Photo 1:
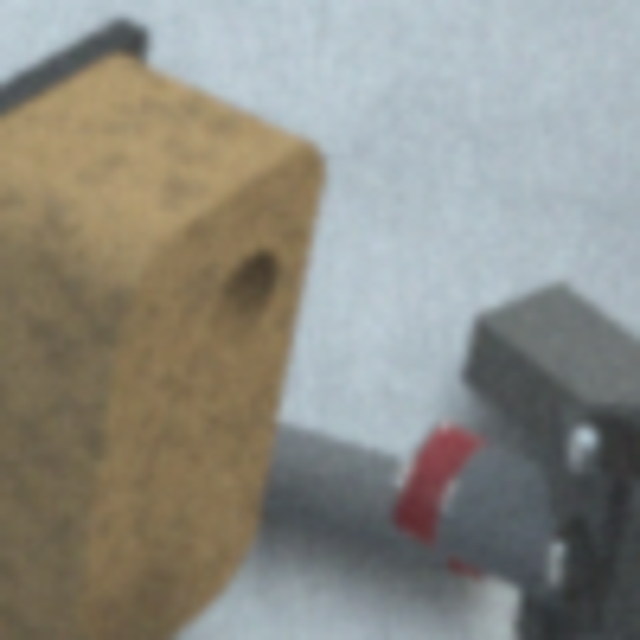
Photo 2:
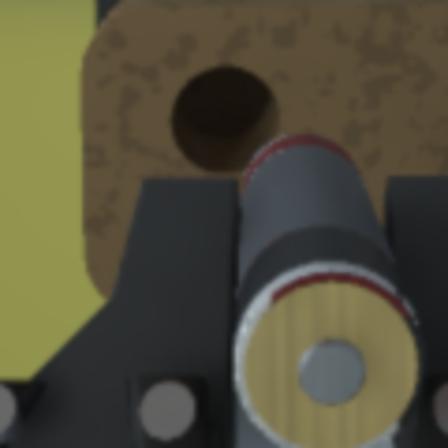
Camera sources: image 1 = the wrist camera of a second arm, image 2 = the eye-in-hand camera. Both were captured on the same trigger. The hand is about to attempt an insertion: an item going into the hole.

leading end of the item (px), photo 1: (418, 474)
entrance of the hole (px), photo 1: (242, 304)
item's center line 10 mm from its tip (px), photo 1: (489, 508)
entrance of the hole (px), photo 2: (225, 120)
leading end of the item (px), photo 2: (303, 193)
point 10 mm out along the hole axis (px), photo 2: (227, 135)
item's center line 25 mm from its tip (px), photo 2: (314, 261)
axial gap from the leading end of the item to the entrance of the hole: 30 mm
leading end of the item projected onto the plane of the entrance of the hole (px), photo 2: (285, 139)
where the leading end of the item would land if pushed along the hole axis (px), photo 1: (220, 368)
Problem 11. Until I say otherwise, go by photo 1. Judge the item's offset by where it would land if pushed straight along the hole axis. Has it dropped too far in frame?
Yes
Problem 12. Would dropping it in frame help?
No
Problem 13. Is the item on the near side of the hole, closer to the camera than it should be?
No
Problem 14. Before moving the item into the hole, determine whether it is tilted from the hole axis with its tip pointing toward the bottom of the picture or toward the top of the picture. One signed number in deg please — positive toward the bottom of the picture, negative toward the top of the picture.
+2
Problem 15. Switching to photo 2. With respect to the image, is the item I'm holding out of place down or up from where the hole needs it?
down
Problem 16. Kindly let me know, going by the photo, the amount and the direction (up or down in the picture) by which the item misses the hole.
Down, 3 mm
